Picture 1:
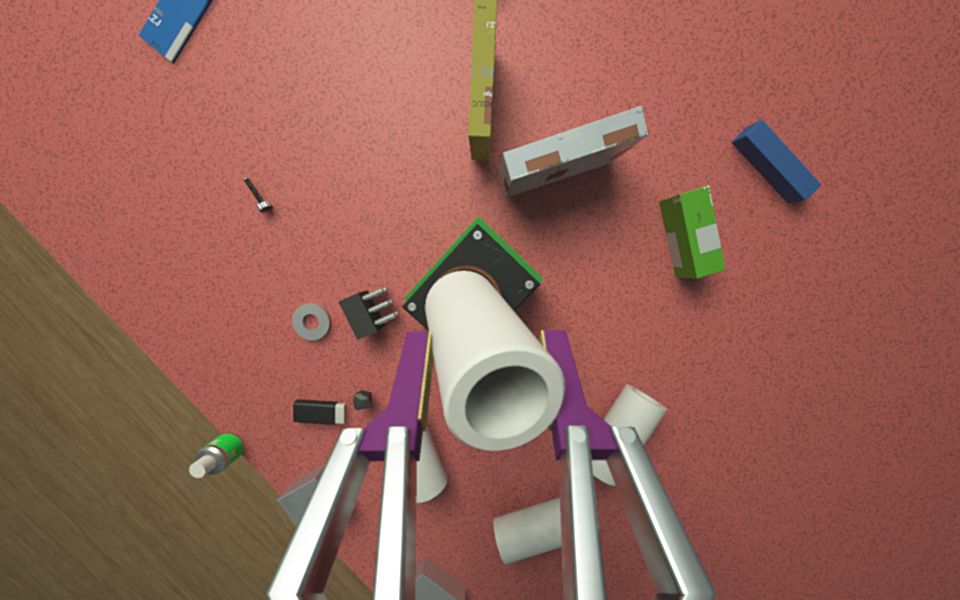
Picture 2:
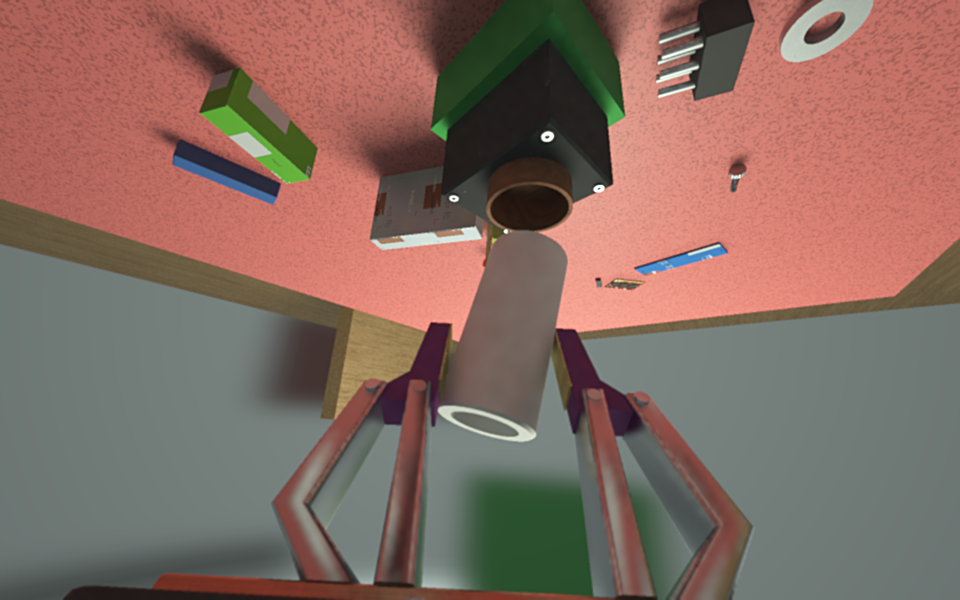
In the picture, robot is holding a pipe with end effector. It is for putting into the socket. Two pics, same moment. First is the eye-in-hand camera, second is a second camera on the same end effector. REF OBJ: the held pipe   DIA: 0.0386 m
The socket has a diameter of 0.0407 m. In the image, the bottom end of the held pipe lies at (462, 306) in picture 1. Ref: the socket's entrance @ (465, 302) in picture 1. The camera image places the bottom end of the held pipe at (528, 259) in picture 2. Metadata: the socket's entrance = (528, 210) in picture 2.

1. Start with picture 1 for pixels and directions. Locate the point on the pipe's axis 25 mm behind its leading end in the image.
(471, 325)
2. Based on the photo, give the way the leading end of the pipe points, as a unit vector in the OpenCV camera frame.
[-0.22, -0.36, 0.91]
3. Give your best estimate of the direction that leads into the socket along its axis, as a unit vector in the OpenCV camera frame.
[0.01, -0.15, 0.99]
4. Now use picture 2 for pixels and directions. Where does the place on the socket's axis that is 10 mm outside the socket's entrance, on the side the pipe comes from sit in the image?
(528, 227)
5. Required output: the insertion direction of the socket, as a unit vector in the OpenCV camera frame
[0.05, -0.95, 0.31]
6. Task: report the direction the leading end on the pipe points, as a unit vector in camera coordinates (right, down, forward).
[0.27, -0.82, 0.51]
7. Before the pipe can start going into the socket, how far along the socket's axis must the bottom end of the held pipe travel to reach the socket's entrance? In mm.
27.3 mm
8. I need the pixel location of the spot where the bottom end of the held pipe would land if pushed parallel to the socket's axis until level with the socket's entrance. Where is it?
(528, 212)
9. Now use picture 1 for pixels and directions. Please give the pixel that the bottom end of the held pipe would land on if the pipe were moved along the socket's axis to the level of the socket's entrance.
(465, 300)
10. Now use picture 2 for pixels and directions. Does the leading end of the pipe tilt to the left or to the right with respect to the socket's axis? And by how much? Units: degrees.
11° right
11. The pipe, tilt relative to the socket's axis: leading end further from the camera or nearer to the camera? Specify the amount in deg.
15° further
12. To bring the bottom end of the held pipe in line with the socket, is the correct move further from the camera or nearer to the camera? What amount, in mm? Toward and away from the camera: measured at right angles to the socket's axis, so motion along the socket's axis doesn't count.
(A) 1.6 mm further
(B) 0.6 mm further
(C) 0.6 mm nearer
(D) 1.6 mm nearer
D
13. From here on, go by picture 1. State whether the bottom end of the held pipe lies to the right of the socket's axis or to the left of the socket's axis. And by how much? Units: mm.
0.1 mm left
